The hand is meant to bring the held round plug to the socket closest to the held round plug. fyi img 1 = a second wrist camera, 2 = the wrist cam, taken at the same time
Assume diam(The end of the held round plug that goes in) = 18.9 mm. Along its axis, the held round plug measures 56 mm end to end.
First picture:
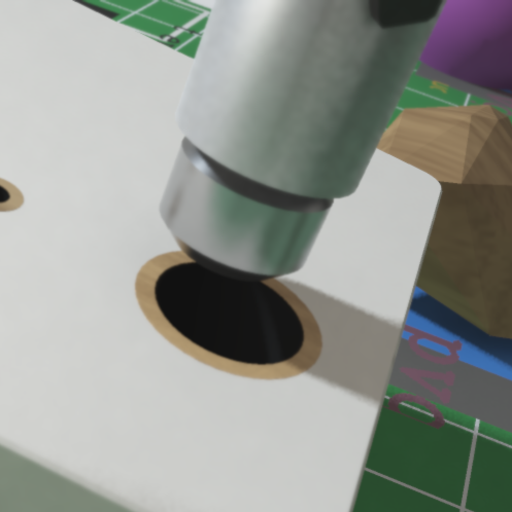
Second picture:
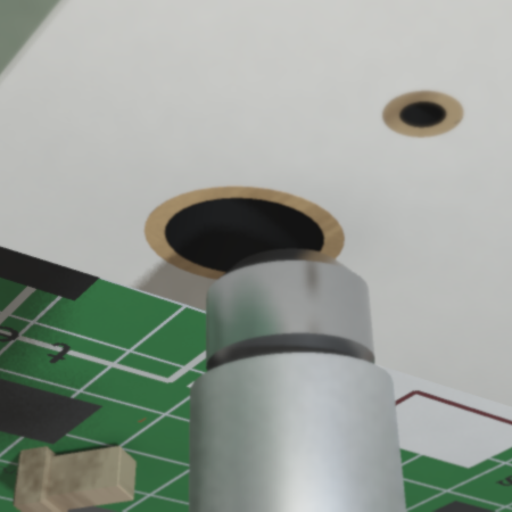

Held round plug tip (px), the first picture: [225, 250]
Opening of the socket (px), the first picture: [230, 311]
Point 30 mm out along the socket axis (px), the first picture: [331, 89]
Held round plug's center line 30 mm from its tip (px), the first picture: [324, 11]
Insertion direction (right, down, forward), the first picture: [-0.34, 0.73, 0.59]
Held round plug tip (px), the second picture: [286, 274]
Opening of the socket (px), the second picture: [244, 238]
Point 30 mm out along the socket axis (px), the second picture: [228, 491]
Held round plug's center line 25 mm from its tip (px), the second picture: [296, 493]
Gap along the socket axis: 5.1 mm
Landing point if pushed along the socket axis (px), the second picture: [288, 235]
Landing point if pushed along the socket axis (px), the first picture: [211, 283]

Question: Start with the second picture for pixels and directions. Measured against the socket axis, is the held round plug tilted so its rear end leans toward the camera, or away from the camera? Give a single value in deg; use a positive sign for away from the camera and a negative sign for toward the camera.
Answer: 1.3

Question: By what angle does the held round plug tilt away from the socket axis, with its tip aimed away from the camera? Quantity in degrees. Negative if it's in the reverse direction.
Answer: -1.3

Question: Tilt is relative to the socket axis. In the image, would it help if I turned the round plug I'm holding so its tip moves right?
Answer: Yes

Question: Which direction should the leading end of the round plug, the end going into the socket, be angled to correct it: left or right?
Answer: right

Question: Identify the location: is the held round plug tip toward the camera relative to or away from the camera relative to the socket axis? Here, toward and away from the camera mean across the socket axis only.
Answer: Toward

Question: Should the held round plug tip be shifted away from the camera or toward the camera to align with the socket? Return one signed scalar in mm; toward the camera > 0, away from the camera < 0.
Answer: -1.2

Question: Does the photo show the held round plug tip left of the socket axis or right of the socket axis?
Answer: Right

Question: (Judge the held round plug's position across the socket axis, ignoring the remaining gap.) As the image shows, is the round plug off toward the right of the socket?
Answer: Yes
